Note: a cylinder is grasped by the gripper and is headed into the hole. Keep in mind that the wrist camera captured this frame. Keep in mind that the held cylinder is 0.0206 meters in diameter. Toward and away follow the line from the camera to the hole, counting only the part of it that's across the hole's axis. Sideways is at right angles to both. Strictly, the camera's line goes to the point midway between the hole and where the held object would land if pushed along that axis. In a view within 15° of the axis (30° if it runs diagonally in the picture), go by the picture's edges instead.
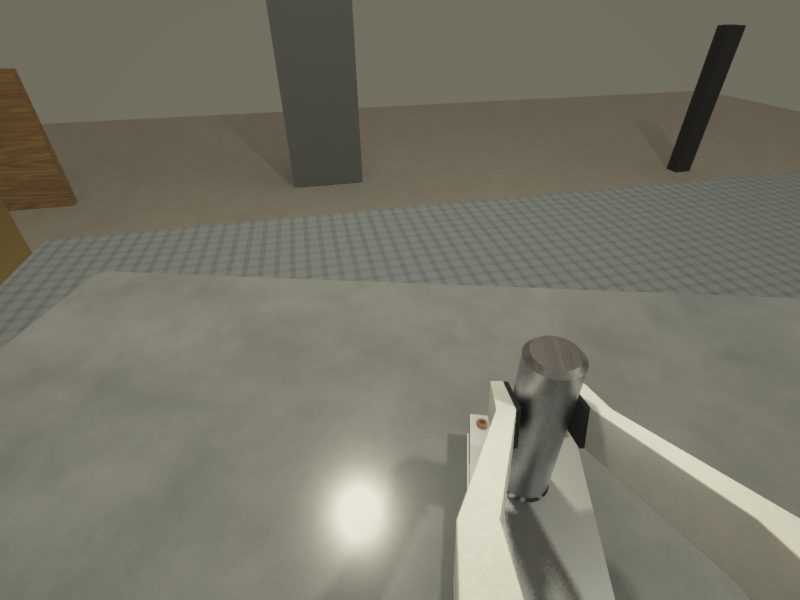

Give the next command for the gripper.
It's lined up and straight, so guide it straight in.
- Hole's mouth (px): (521, 477)
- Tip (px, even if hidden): (521, 476)
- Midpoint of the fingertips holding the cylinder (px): (534, 399)
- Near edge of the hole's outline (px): (515, 500)
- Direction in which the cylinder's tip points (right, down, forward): [0.01, 0.81, 0.58]
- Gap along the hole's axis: 0.2 mm
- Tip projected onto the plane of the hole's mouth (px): (521, 477)
